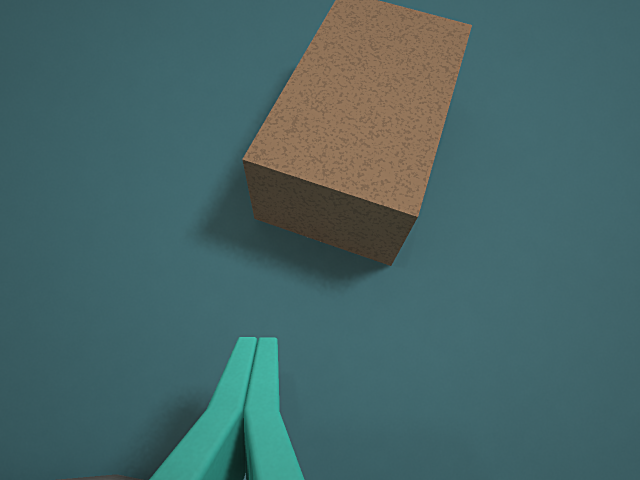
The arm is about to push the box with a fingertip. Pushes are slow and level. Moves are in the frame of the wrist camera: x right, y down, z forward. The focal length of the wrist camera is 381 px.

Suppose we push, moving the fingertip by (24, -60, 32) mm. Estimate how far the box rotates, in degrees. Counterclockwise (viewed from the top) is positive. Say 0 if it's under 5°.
0

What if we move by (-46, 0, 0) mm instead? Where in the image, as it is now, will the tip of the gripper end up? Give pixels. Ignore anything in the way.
(64, 369)

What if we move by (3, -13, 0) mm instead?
(269, 315)

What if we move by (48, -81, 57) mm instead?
(405, 110)

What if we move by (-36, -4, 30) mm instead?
(159, 326)
